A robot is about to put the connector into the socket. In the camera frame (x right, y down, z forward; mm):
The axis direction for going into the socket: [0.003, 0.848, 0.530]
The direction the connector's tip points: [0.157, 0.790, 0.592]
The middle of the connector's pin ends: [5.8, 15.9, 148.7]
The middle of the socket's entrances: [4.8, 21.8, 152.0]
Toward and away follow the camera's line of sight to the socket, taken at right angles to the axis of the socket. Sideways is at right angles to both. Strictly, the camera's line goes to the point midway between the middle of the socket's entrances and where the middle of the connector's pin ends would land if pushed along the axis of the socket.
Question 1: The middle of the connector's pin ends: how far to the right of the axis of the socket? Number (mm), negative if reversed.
1.0
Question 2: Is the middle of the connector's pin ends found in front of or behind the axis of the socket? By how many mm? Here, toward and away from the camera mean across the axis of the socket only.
behind, 0.4 mm
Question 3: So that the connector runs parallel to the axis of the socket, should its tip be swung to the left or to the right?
left
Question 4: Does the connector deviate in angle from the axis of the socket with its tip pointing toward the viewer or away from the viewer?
away
